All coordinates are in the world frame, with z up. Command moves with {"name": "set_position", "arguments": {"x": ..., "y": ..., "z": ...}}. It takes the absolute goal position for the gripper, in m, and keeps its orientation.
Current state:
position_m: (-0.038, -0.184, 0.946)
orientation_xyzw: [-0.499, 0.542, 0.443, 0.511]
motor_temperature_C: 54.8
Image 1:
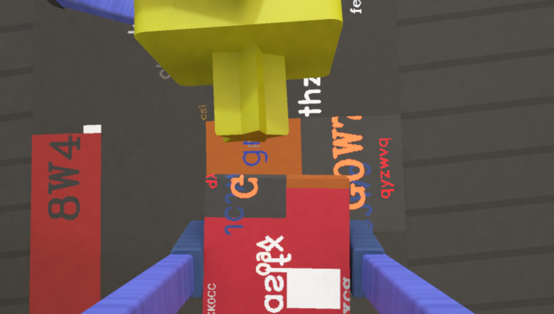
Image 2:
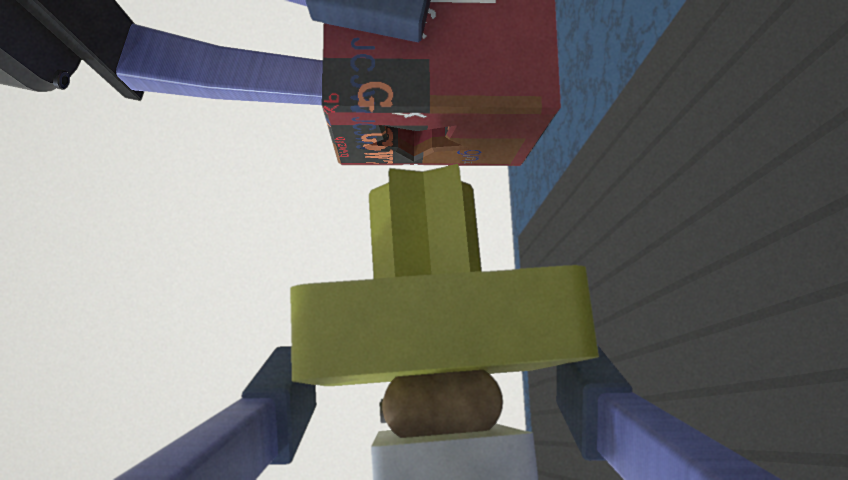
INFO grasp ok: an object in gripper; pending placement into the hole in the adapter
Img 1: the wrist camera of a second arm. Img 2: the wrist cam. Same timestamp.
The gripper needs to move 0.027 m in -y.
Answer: {"name": "set_position", "arguments": {"x": -0.038, "y": -0.211, "z": 0.946}}
